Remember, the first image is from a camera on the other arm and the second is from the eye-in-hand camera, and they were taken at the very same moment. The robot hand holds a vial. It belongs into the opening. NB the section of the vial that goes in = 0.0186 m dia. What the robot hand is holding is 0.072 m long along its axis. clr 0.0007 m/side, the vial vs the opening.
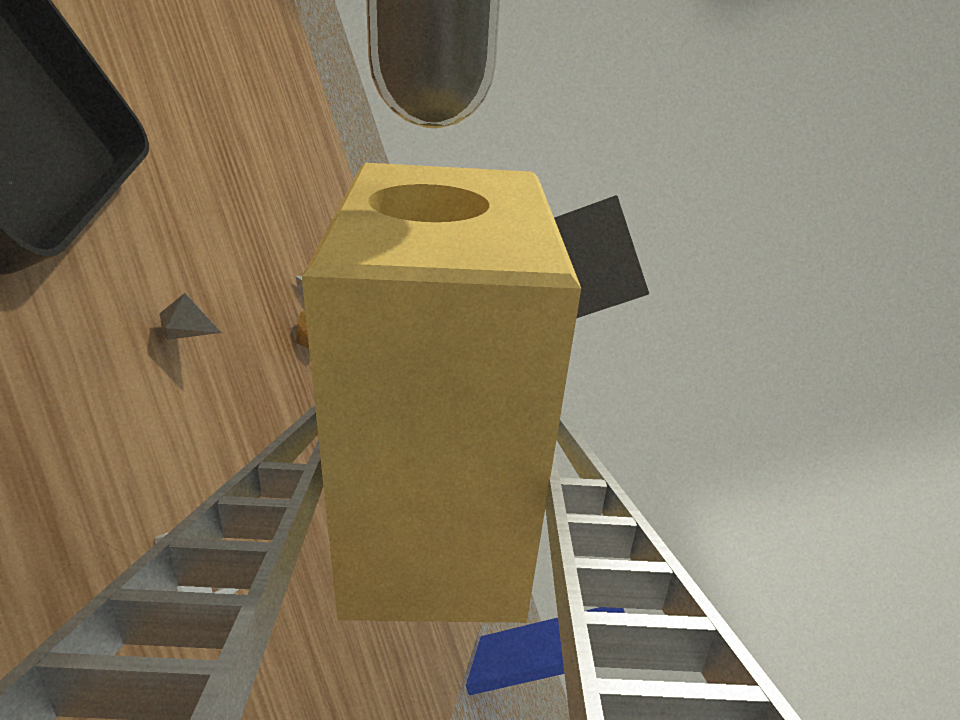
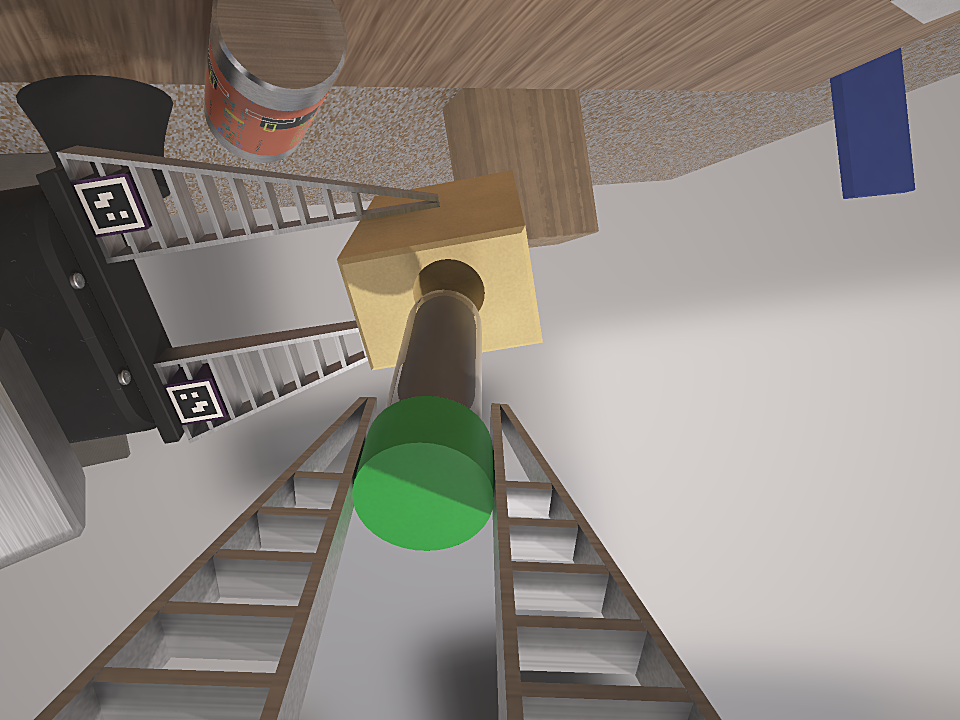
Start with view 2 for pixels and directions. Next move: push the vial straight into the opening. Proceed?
Yes. It's lined up and straight, so push it straight in.
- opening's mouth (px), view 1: (429, 201)
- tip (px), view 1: (431, 125)
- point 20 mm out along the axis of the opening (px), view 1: (431, 68)
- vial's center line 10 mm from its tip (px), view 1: (432, 53)
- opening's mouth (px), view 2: (448, 293)
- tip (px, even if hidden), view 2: (446, 311)
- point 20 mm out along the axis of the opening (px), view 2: (445, 324)
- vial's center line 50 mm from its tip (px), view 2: (432, 421)
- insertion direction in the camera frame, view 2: [0.00, -0.48, 0.87]
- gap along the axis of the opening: 0.012 m
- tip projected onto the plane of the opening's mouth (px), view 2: (448, 294)
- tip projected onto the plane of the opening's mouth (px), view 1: (430, 202)
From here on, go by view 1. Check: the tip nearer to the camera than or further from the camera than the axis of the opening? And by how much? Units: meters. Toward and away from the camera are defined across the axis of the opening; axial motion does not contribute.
0.000 m
